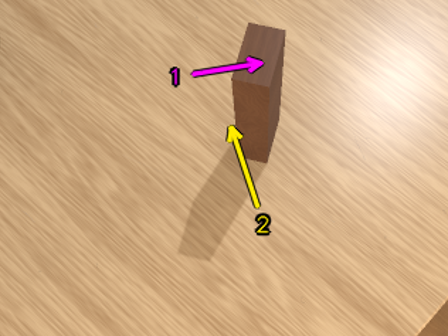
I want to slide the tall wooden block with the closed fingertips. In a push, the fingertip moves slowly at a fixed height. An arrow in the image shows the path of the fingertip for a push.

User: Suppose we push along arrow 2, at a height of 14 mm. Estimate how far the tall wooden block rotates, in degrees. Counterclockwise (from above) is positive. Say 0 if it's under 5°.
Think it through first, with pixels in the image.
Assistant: The push goes from (257, 206) to (231, 127).
In the image, it goes mostly up.
The center of mass is at (258, 102). Projected to the push's height, it's at (259, 127).
The push's line passes left of the center of mass.
Pushing up, left of the center of mass, turns it clockwise.
Answer: -37
